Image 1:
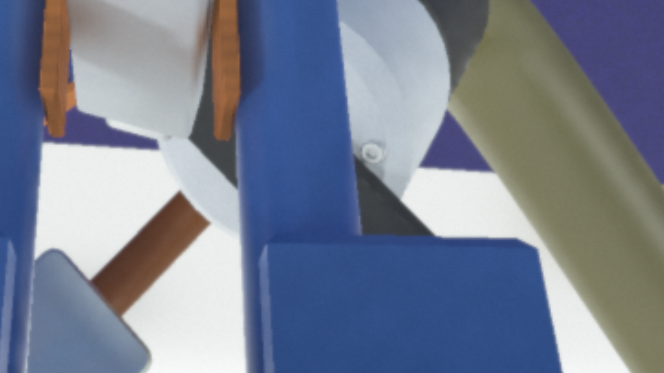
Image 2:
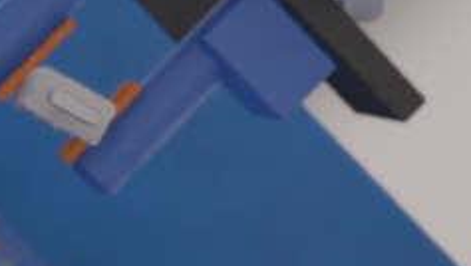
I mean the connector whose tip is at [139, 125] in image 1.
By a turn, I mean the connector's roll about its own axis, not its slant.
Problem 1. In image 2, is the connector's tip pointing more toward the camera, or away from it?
toward
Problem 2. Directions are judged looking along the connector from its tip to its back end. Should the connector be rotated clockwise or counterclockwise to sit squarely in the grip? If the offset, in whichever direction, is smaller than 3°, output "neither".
clockwise
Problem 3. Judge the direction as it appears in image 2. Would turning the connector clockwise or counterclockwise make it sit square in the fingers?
clockwise
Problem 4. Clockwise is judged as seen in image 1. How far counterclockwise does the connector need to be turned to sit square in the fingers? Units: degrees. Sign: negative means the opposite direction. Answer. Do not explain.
15
